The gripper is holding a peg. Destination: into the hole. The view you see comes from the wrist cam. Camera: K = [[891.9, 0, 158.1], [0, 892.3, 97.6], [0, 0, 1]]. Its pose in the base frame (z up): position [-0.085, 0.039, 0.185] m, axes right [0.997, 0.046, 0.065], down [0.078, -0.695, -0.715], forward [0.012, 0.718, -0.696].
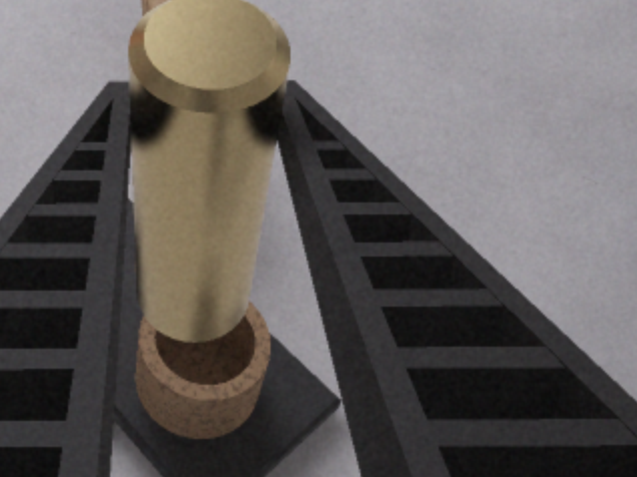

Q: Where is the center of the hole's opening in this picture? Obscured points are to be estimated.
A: (205, 338)
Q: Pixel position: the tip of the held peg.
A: (192, 294)
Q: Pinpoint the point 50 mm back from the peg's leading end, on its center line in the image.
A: (204, 124)
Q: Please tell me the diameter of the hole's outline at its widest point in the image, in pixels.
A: 101 px
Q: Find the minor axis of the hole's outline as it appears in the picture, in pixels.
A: 88 px
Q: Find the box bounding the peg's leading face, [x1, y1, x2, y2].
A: [147, 254, 237, 336]
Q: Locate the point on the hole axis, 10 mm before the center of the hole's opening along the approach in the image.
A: (210, 311)
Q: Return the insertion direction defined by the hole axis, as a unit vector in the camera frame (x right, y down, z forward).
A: [-0.06, 0.72, 0.70]
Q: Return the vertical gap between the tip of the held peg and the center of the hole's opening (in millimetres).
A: 25.0 mm
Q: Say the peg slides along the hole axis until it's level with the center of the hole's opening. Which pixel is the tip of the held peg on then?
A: (181, 363)
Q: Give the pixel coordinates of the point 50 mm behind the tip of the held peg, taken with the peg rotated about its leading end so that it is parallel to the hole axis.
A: (224, 97)
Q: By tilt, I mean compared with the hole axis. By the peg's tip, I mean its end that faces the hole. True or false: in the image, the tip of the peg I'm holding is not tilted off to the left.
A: True
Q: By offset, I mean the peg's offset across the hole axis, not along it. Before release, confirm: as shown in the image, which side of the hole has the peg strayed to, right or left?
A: Left
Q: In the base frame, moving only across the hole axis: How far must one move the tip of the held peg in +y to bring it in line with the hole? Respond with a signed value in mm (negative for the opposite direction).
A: 6.2
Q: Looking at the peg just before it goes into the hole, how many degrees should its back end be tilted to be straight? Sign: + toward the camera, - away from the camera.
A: -7°
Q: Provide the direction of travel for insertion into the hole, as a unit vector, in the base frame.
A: [0.00, 0.00, -1.00]
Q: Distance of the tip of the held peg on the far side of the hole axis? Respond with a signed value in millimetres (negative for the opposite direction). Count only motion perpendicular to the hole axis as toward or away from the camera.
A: -6.8
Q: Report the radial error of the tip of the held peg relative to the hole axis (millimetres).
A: 7.8 mm
